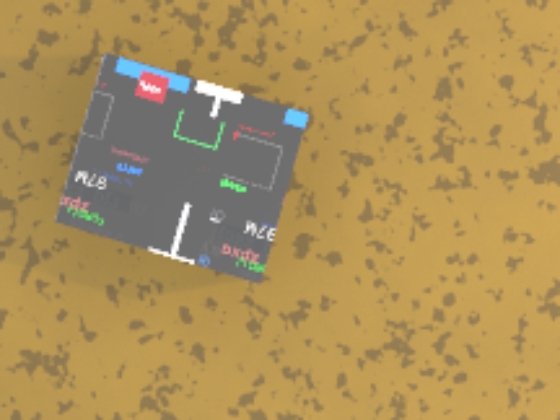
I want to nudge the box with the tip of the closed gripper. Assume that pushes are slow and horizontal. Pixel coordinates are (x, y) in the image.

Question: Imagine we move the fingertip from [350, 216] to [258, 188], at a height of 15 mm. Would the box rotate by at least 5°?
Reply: No.
